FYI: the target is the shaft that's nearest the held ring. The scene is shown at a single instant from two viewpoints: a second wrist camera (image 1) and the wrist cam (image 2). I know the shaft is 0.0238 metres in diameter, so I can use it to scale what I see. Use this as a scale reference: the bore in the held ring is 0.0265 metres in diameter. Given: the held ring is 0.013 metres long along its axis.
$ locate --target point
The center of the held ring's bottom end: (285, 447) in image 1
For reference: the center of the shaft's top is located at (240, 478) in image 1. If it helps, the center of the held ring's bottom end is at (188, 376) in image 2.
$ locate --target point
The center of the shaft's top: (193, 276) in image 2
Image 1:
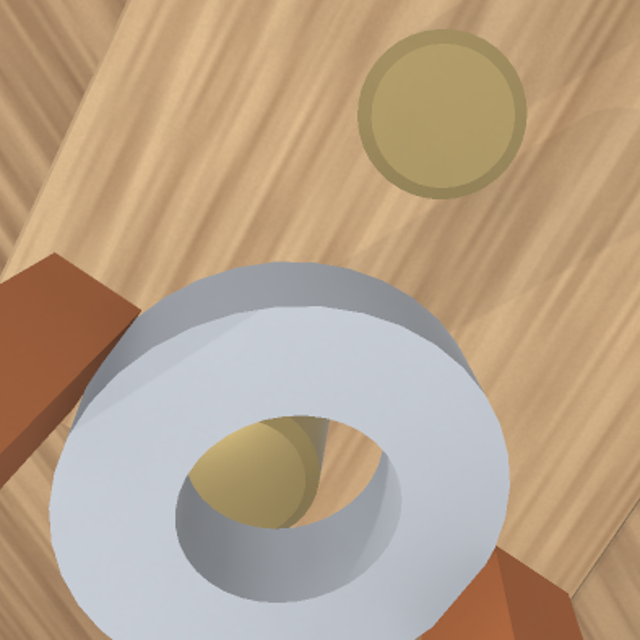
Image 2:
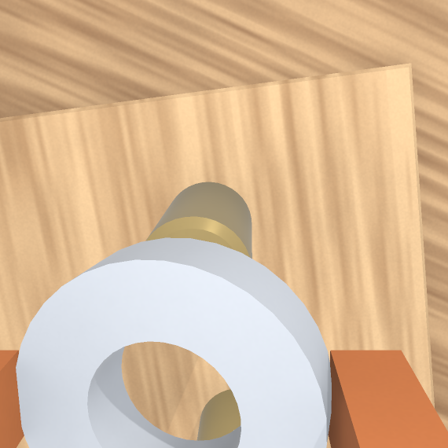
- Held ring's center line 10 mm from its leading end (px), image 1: (289, 494)
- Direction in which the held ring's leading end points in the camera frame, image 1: [-0.17, -0.33, 0.93]
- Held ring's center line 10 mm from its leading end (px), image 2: (169, 405)
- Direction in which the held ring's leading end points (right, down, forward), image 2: [0.21, -0.21, 0.95]
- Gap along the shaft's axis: 13.0 mm
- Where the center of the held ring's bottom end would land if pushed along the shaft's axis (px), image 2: (194, 345)
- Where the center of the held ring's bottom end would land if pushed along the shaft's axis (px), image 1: (297, 404)
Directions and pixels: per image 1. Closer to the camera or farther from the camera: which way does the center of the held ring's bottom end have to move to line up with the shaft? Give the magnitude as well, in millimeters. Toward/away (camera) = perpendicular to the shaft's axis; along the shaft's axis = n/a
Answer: 14.4 mm farther
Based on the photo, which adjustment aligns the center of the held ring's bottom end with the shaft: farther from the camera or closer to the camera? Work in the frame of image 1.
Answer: Farther
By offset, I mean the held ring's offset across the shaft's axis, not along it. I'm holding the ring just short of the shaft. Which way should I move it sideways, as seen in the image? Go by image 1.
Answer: Left.
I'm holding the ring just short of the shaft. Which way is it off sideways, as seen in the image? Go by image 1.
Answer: Right.
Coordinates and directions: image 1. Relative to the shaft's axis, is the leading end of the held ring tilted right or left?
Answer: Left
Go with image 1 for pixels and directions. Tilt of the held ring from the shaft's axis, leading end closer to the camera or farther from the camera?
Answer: Closer
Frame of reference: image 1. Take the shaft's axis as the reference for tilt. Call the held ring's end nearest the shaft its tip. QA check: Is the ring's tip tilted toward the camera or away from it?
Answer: The tip is tilted 3.5° toward the camera.
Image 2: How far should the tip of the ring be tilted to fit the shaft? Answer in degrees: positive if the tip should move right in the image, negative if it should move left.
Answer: -11.7°
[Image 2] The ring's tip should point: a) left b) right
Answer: a
